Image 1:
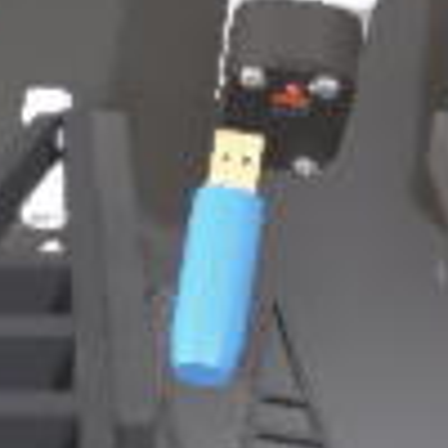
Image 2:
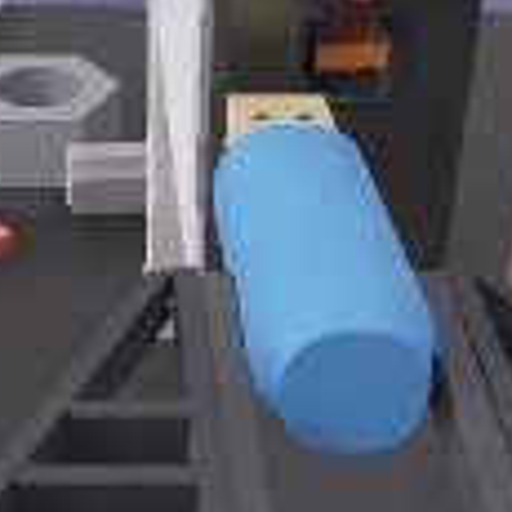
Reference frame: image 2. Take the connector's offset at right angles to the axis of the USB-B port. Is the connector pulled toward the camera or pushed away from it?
pushed

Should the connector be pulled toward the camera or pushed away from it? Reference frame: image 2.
pulled

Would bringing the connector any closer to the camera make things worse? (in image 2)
No

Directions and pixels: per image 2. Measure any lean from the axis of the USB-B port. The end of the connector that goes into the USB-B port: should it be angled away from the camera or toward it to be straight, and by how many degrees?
Toward the camera, 8°

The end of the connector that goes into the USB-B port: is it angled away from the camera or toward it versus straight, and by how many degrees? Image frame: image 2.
Away from the camera, 8°

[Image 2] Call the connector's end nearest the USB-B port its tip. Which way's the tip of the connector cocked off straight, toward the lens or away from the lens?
Away

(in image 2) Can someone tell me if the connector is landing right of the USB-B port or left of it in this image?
It's landing left of it.

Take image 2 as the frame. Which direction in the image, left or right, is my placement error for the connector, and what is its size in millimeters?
Left, 8.4 mm

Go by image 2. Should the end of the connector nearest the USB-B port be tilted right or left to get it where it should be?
right
